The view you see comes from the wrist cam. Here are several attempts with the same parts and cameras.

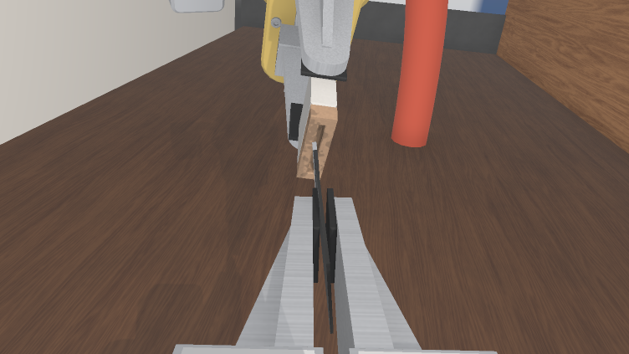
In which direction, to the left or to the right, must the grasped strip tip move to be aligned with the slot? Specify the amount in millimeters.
Left, 0.2 mm
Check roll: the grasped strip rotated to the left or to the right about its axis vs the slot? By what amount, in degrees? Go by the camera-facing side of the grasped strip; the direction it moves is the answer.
Left, 13°
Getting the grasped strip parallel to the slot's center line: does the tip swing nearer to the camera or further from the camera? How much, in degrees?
Nearer, 16°
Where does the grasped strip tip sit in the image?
(316,172)
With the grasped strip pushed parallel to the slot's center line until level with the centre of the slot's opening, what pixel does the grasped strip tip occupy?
(316,151)
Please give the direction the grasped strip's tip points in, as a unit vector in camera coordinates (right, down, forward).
[-0.05, -0.51, 0.86]

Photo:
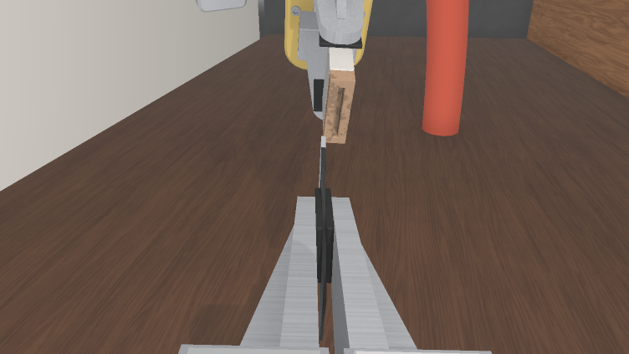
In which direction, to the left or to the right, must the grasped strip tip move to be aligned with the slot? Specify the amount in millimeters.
Right, 5.1 mm
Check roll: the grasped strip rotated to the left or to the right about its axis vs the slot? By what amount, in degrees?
Left, 2°
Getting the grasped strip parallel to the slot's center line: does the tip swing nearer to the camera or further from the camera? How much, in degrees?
Nearer, 1°
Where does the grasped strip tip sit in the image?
(321,162)
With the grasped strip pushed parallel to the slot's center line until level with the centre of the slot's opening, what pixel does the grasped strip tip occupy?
(321,106)
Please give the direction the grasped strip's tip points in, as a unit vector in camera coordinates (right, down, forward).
[0.02, -0.71, 0.71]

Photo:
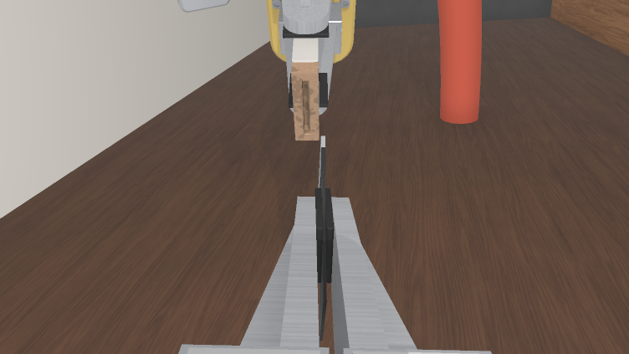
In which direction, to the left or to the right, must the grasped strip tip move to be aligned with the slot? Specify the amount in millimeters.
Left, 4.5 mm
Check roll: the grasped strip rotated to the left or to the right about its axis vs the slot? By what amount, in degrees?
Right, 2°
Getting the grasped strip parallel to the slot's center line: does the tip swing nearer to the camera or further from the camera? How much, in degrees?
0°
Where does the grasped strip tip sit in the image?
(321,161)
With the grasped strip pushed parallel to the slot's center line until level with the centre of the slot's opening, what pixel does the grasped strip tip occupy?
(321,118)
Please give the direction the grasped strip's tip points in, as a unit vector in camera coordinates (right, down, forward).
[0.02, -0.72, 0.69]

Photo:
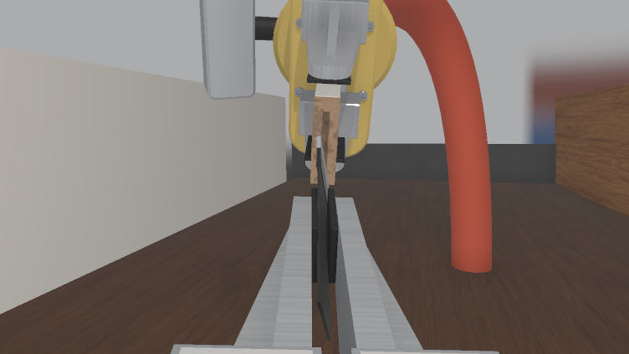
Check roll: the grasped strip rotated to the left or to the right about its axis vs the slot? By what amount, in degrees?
Left, 9°
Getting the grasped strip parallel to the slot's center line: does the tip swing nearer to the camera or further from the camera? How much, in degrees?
Further, 20°
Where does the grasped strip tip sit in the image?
(322,161)
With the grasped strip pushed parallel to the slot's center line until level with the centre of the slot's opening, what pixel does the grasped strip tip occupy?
(324,146)
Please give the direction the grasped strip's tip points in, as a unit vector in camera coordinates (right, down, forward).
[0.02, -0.72, 0.69]

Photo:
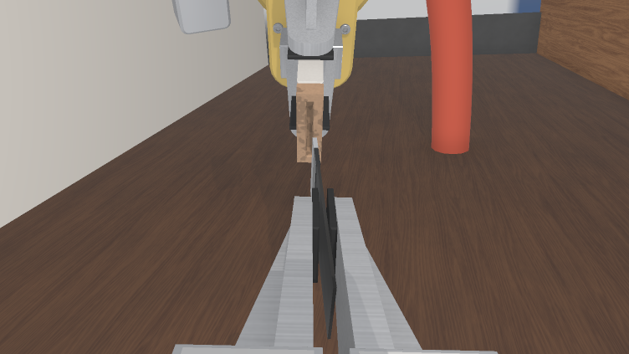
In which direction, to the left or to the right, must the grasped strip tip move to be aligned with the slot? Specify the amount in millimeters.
Left, 1.3 mm
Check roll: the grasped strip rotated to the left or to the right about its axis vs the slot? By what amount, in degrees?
Right, 1°
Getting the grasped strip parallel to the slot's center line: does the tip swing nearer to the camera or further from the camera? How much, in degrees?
Nearer, 2°
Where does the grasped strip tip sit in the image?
(313,165)
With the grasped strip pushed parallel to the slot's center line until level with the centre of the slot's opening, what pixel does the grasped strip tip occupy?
(313,136)
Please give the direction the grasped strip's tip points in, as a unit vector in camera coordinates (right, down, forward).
[-0.08, -0.64, 0.76]

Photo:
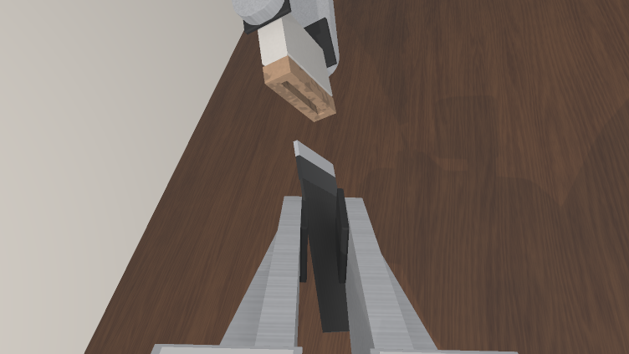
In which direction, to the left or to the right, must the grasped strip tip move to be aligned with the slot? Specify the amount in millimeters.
Left, 0.3 mm
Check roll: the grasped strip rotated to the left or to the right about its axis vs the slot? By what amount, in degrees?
0°
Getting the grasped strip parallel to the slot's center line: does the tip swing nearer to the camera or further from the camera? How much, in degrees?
Nearer, 1°
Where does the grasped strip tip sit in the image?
(314,153)
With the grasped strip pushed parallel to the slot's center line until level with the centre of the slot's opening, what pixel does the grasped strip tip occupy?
(306,107)
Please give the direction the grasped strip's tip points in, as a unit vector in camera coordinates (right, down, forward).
[-0.15, -0.88, 0.45]

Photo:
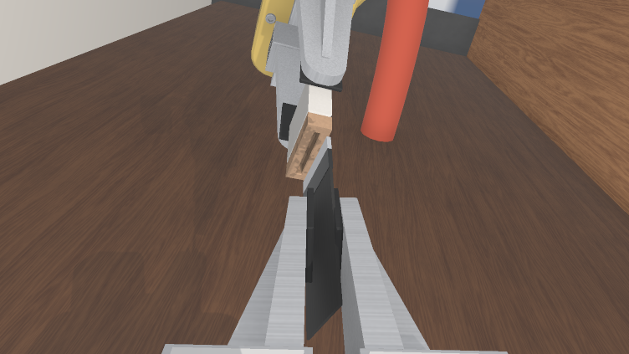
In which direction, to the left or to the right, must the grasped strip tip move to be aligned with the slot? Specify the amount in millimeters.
Left, 2.6 mm
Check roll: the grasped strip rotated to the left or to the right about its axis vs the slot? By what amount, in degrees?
Right, 2°
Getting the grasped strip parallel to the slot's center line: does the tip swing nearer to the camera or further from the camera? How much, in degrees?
Nearer, 1°
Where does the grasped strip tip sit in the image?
(316,161)
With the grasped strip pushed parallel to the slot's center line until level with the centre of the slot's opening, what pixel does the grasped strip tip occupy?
(316,128)
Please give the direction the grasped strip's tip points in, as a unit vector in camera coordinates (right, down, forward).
[-0.02, -0.74, 0.68]

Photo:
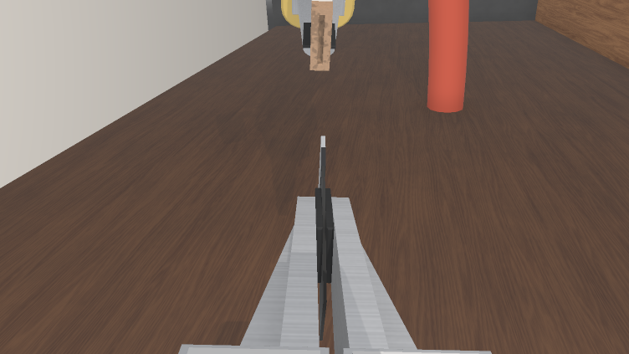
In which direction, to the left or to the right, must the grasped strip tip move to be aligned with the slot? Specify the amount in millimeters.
0.0 mm
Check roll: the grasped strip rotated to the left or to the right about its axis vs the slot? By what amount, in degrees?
0°
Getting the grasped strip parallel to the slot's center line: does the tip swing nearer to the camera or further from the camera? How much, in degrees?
0°
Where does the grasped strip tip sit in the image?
(321,161)
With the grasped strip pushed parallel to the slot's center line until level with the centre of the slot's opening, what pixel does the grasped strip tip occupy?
(320,41)
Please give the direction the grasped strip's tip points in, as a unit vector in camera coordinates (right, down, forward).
[0.02, -0.72, 0.69]
